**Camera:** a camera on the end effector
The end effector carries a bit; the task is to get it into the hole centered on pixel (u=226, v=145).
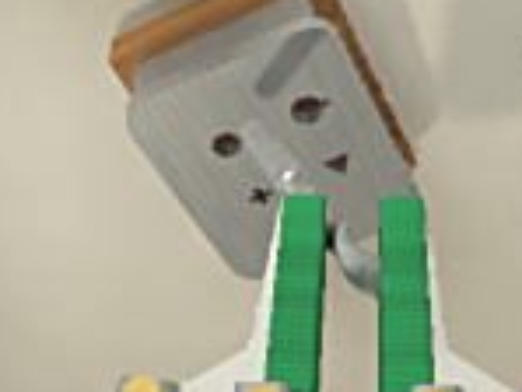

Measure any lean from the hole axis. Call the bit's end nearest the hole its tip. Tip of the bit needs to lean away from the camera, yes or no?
No

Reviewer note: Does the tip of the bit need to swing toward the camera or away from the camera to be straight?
The tip needs to swing 19° toward the camera.

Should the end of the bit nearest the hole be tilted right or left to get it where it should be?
right

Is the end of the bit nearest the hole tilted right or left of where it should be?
left

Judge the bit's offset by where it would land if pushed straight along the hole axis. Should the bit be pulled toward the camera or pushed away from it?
pushed

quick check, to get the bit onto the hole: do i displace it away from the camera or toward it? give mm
away from the camera, 9.9 mm

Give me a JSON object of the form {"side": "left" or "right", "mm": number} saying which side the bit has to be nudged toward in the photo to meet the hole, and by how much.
{"side": "left", "mm": 6.1}

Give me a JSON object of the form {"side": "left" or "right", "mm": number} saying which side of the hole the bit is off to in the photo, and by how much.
{"side": "right", "mm": 6.1}
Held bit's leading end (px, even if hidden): (253, 131)
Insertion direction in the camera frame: [-0.17, -0.47, 0.86]
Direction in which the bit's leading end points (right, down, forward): [-0.33, -0.13, 0.93]
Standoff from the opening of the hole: 0.86 cm
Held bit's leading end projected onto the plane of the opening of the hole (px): (249, 107)
